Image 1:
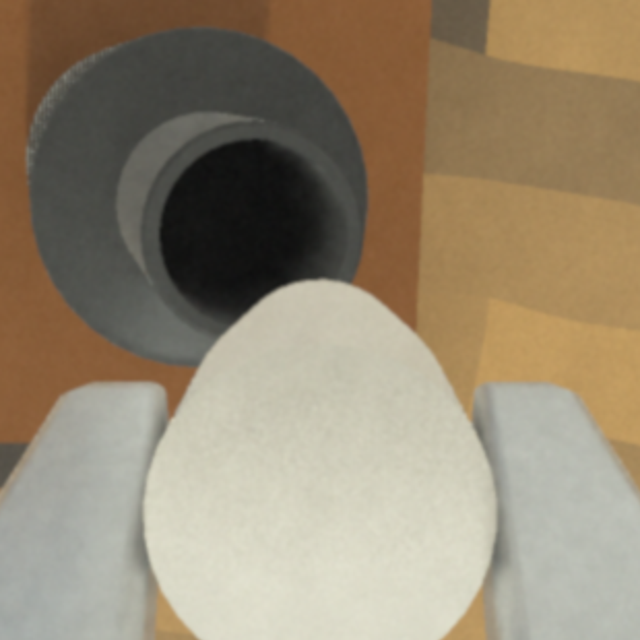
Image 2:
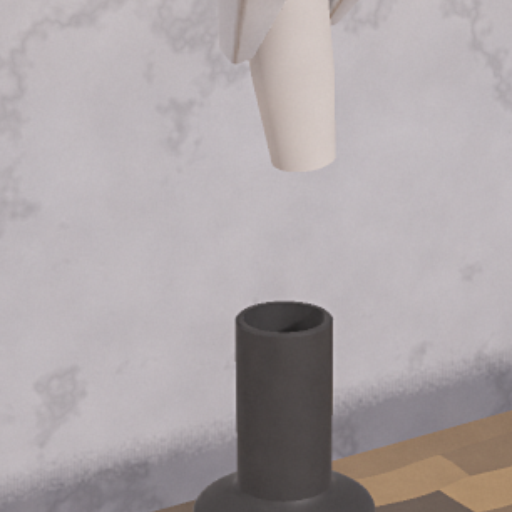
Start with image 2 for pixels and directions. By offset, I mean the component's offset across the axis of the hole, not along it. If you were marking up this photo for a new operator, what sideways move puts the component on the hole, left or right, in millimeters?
Left, 3.4 mm
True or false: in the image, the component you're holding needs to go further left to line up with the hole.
True
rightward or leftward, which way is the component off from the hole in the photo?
rightward
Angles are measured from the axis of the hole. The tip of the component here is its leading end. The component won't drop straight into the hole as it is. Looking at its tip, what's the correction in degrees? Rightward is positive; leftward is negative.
-7°
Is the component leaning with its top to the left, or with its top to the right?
Top to the left
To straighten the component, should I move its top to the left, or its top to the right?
Top to the right
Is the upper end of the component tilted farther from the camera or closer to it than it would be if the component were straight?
closer
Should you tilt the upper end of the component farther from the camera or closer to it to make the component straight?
farther
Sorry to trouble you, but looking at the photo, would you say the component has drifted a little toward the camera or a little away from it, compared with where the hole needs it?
toward
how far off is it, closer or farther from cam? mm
closer, 4.3 mm
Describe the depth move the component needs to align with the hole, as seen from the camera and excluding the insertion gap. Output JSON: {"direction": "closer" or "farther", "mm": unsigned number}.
{"direction": "farther", "mm": 4.3}
